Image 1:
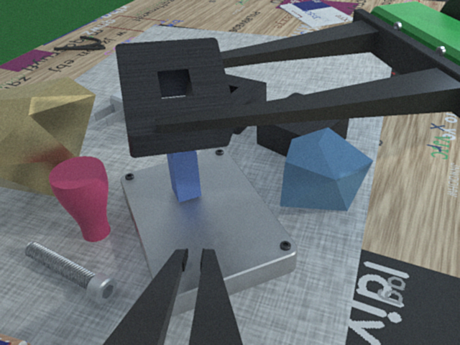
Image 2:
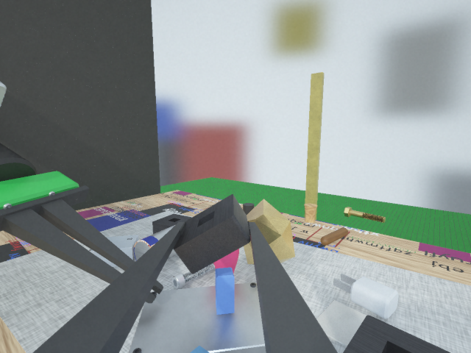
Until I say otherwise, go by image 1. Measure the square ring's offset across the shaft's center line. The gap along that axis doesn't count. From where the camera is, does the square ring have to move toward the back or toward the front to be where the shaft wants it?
back
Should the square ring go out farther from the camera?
Yes
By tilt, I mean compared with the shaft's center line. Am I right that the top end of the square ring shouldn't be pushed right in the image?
Yes
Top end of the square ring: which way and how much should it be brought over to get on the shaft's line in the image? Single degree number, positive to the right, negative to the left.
-6°
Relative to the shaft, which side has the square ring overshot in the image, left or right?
Left
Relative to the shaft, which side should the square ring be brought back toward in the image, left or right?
Right
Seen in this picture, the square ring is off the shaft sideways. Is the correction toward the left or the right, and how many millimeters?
Toward the right, 0.8 mm
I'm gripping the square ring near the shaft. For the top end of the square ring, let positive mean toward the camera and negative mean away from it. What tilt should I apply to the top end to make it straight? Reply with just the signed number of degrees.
-31
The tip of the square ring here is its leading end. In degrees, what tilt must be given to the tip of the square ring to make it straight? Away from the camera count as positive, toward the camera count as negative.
-31°
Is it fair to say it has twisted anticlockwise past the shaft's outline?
No
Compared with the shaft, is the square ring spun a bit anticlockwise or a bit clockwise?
clockwise
